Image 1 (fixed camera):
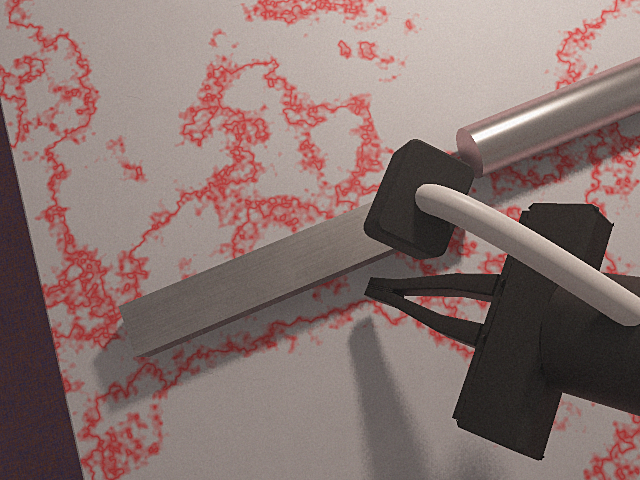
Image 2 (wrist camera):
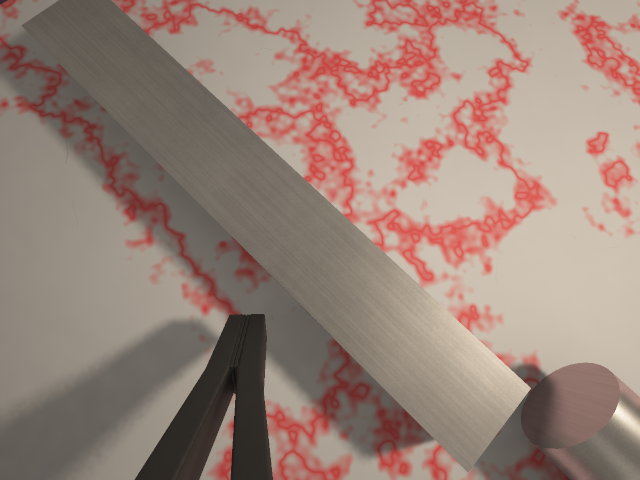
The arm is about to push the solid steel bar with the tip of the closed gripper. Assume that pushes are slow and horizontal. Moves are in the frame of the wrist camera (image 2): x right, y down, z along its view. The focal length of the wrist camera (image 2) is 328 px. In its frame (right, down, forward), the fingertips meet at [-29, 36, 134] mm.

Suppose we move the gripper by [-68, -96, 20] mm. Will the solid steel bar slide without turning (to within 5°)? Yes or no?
Yes
